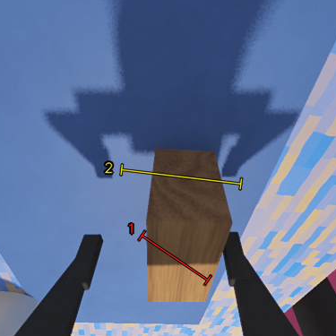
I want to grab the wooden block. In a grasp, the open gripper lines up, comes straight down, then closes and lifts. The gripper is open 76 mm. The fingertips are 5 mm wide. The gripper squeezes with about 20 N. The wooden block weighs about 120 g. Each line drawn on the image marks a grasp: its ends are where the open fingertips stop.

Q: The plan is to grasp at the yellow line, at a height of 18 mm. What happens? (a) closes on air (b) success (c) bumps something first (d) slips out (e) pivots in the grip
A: b
